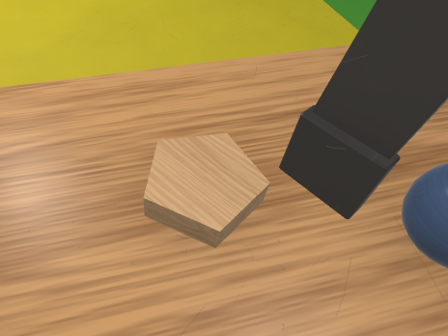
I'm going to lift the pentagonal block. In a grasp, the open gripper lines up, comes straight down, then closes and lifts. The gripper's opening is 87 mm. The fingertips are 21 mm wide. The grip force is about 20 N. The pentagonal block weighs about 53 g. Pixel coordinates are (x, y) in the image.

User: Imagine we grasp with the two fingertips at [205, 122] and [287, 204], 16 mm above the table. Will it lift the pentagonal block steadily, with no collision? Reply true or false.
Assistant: true
